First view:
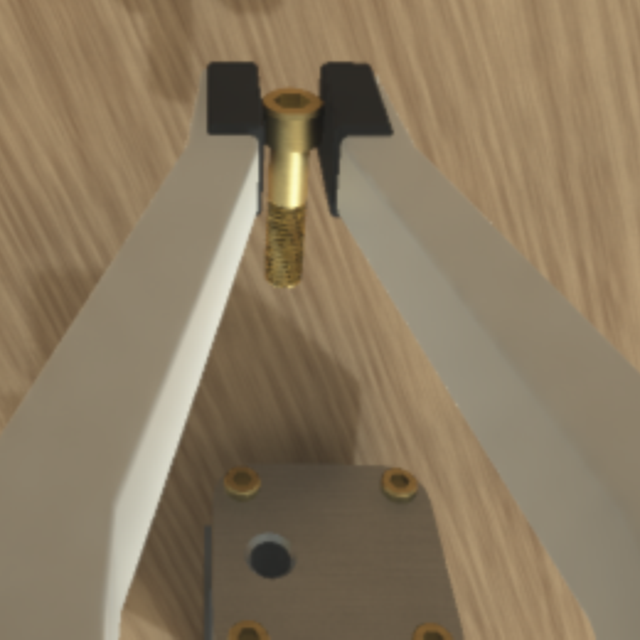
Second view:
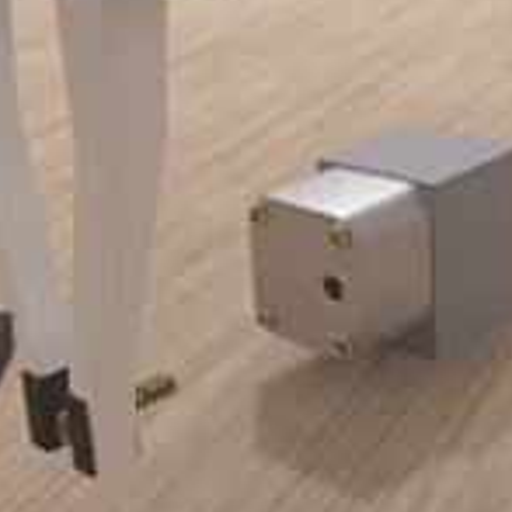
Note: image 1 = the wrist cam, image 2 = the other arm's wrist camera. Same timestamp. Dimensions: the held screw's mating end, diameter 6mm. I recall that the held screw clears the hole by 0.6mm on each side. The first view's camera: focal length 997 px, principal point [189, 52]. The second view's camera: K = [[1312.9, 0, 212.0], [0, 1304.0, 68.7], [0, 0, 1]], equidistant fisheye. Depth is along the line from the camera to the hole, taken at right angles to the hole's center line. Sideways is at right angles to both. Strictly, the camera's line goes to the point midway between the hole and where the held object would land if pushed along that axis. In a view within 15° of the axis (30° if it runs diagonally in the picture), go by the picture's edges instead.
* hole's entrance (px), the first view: [270, 555]
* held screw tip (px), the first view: [282, 277]
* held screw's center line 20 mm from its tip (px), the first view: [288, 166]
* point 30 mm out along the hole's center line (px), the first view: [277, 427]
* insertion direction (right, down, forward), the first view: [0.00, 0.90, 0.43]
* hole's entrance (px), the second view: [331, 290]
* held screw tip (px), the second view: [170, 383]
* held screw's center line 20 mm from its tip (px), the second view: [104, 413]
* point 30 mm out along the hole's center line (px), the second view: [248, 328]
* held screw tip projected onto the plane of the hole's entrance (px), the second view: [331, 307]
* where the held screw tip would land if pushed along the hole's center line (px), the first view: [269, 530]
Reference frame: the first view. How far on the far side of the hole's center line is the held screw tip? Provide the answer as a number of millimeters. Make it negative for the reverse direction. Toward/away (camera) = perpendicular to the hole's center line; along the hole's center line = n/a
5
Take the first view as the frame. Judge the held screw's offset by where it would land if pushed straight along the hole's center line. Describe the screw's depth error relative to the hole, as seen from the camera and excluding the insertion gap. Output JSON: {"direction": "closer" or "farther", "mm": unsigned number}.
{"direction": "farther", "mm": 5}
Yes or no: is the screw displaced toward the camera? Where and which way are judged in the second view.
No
